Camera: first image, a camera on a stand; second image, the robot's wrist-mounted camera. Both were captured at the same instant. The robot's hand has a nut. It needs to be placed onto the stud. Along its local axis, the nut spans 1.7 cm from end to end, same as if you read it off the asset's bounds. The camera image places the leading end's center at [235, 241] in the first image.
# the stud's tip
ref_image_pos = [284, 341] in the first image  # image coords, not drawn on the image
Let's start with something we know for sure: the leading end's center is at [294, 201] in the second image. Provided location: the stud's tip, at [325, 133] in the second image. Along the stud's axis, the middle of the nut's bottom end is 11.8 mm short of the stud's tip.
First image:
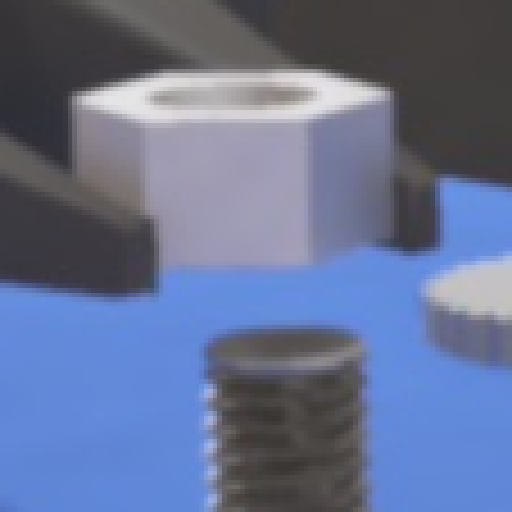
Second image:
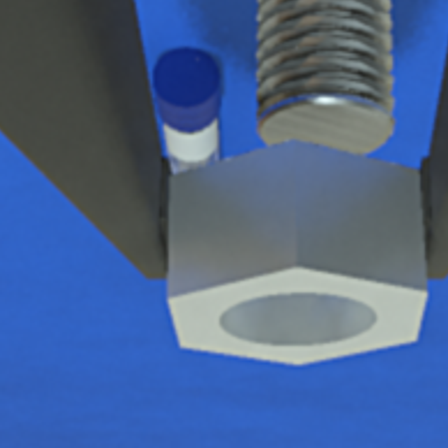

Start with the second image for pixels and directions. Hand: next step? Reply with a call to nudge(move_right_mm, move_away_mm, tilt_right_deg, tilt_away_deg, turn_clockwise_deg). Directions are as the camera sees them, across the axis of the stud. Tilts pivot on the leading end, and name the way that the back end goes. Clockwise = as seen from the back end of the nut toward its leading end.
nudge(4.2, 3.5, -1, 1, 0)
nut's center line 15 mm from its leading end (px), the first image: [232, 113]
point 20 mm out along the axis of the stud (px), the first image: [279, 172]
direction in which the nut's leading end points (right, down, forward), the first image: [0.01, 1.00, 0.10]
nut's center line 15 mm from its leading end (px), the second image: [297, 306]
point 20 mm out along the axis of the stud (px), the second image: [326, 267]
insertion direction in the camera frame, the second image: [0.00, -0.93, 0.36]
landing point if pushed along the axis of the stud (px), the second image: [294, 122]
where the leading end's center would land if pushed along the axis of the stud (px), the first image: [238, 341]
